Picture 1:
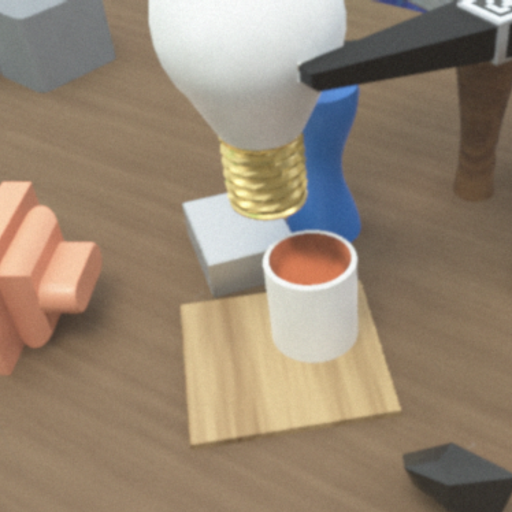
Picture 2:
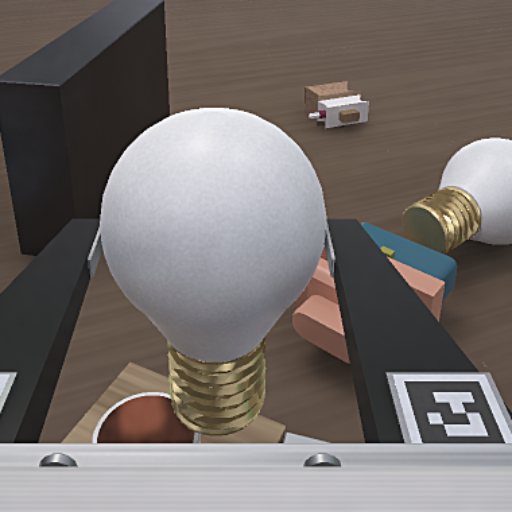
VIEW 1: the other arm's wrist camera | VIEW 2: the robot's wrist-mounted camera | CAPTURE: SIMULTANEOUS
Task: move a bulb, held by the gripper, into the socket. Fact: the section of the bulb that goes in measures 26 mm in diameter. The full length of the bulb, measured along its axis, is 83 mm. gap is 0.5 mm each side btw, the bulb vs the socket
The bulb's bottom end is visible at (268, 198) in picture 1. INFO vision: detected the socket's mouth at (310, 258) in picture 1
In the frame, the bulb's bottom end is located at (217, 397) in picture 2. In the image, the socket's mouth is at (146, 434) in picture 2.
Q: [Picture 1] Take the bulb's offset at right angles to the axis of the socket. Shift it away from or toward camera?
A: Toward
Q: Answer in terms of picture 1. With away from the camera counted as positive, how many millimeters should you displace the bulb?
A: -16.5 mm
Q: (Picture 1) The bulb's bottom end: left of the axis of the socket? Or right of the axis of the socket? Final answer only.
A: left
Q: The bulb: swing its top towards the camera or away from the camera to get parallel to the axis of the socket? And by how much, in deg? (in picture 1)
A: 0 degrees
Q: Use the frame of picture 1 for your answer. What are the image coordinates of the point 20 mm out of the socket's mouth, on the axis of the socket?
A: (306, 206)
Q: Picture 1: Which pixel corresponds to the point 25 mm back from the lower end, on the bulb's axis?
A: (260, 129)
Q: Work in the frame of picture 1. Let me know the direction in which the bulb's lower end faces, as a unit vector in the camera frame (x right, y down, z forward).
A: [0.01, 0.70, 0.71]
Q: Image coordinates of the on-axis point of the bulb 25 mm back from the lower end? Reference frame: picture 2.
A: (216, 326)
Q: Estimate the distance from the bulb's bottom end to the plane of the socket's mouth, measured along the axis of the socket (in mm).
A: 12.5
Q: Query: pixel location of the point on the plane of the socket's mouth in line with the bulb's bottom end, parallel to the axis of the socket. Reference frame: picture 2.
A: (218, 430)
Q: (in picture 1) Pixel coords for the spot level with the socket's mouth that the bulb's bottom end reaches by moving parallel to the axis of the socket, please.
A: (271, 229)
